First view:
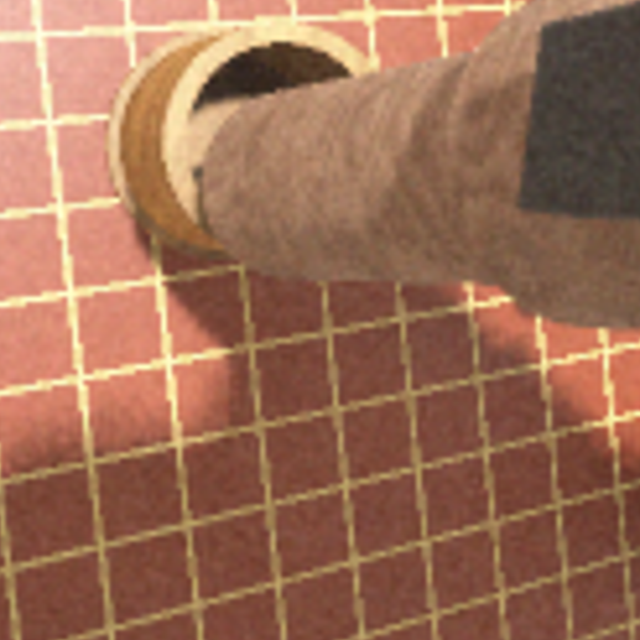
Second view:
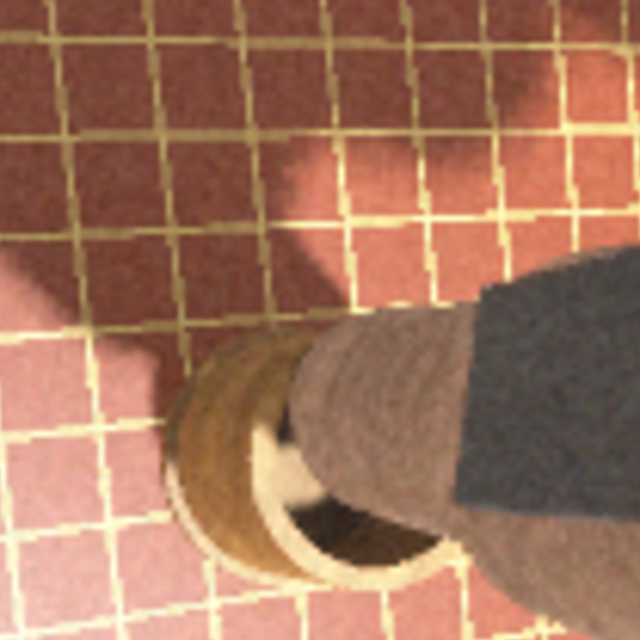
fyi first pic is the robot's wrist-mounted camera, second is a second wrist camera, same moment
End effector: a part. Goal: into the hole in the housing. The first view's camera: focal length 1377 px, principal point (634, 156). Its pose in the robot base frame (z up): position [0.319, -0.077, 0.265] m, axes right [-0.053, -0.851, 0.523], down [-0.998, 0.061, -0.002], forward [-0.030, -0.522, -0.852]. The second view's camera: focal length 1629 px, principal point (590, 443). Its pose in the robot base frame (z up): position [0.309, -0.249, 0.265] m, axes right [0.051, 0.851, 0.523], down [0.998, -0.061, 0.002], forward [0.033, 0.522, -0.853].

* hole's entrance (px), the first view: (287, 141)
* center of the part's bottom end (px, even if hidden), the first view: (286, 185)
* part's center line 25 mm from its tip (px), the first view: (358, 179)
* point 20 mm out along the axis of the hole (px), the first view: (326, 140)
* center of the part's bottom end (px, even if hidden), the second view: (388, 410)
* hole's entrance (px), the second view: (378, 459)
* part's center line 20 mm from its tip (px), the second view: (429, 416)
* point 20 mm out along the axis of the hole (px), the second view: (436, 460)
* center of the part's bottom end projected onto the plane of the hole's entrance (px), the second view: (382, 410)
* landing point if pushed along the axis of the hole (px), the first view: (283, 185)
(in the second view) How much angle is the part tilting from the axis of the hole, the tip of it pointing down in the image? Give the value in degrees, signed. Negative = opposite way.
-3
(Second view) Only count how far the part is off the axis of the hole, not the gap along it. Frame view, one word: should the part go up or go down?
down
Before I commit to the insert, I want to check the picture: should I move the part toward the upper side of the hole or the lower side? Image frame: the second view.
Move it toward the lower side in the picture.
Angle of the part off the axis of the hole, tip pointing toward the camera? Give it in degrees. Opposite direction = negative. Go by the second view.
-8
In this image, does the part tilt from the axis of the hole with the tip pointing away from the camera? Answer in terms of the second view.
yes
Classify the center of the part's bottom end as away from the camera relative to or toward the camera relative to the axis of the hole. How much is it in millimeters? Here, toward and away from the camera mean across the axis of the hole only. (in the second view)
1 mm away
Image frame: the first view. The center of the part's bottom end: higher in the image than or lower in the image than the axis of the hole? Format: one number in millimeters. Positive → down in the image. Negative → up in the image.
7
